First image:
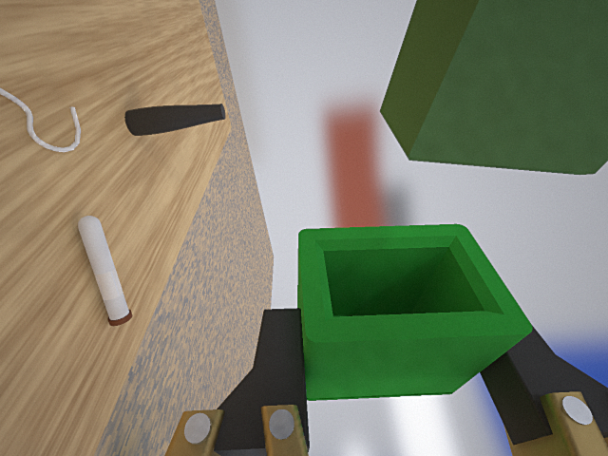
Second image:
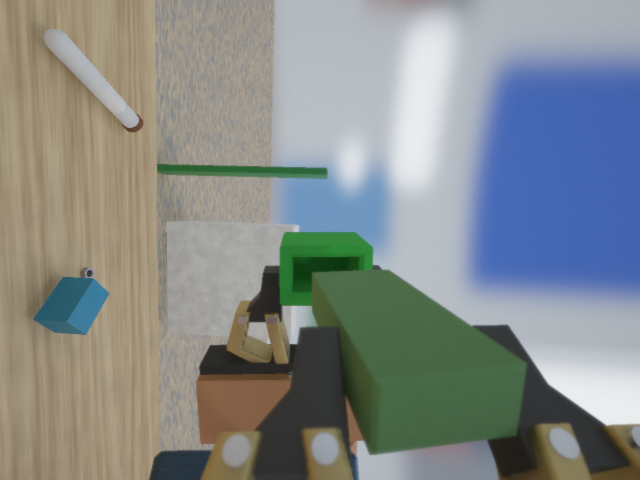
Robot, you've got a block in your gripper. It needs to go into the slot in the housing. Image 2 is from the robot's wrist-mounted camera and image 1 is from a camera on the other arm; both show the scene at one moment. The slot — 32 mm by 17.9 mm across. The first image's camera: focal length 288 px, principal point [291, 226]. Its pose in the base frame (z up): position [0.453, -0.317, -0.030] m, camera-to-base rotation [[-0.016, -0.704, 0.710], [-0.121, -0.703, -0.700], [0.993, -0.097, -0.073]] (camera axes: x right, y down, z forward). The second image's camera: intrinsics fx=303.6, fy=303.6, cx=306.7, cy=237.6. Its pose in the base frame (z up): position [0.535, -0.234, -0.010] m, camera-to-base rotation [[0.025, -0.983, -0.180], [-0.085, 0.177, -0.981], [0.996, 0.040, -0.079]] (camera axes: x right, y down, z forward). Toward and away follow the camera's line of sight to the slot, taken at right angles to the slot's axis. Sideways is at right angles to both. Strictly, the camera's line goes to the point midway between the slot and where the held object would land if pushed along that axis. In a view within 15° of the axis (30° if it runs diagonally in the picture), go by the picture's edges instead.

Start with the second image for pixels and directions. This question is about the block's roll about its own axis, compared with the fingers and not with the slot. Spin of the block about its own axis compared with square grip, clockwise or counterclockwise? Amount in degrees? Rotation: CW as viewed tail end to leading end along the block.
0°
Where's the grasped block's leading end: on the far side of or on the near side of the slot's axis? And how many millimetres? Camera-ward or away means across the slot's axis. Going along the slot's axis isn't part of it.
near side, 1 mm
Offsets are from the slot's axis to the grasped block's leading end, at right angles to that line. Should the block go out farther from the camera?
Yes
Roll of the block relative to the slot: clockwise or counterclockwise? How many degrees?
0°
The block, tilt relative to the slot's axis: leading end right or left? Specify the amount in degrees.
left, 7°
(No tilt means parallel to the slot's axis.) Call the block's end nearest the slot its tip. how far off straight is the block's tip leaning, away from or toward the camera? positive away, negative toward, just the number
-3°
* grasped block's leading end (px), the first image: [475, 145]
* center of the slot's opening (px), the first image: [399, 273]
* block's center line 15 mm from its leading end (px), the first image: [540, 39]
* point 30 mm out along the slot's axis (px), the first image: [449, 156]
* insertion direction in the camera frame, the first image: [0.01, 0.71, 0.70]
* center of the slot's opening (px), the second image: [326, 276]
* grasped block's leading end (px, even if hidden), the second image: [349, 289]
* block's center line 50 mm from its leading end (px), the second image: [415, 368]
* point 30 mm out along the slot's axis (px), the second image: [333, 300]
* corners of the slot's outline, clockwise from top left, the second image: [292, 257], [360, 257], [358, 293], [292, 294]
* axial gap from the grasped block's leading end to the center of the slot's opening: 29 mm
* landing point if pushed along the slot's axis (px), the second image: [339, 267]
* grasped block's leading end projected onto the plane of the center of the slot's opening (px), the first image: [420, 258]
